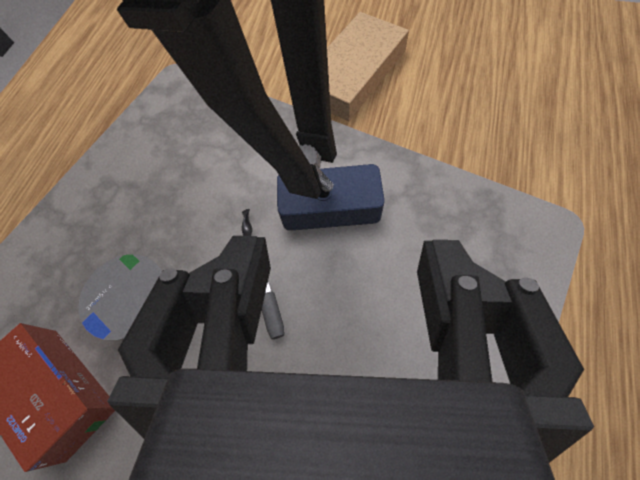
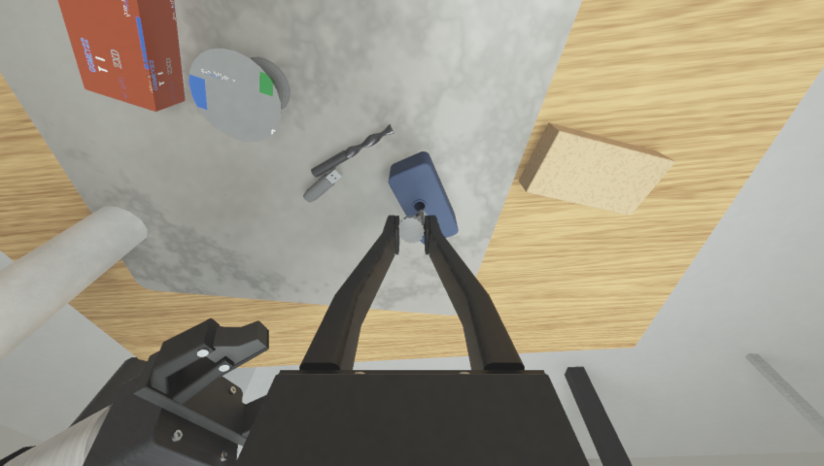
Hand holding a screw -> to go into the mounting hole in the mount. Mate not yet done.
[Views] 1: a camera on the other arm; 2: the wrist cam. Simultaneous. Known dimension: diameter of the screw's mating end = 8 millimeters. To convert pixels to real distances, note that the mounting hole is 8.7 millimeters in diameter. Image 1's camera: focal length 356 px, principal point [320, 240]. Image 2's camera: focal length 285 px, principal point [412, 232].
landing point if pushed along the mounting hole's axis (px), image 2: [421, 210]
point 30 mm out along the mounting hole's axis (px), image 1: [320, 167]
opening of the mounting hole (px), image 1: [323, 192]
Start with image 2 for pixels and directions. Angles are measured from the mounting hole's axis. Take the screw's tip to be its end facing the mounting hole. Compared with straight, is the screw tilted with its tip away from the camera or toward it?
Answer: It's tilted with its tip away from the camera.
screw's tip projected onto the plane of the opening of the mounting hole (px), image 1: [328, 191]
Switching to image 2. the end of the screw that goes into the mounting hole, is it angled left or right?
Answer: right
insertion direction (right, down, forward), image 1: [0.06, 0.40, 0.92]
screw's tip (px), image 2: [421, 214]
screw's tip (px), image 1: [328, 186]
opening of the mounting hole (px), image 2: [419, 206]
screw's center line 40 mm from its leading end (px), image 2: [411, 230]
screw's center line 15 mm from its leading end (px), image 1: [319, 177]
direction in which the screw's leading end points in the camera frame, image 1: [0.40, 0.27, 0.88]
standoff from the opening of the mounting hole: 6.5 mm
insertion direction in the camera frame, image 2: [0.00, -0.60, 0.80]
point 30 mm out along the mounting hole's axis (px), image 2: [420, 227]
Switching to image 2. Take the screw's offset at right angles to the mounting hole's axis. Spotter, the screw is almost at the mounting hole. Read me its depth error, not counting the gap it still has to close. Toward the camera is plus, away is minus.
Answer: -3.7 mm
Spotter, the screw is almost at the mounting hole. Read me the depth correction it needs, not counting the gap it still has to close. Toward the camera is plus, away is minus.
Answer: +3.7 mm
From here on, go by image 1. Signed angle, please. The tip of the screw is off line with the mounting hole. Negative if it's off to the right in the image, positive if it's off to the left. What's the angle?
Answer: -20°
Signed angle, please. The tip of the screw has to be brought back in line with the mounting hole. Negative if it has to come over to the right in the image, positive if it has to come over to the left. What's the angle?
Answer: 20°
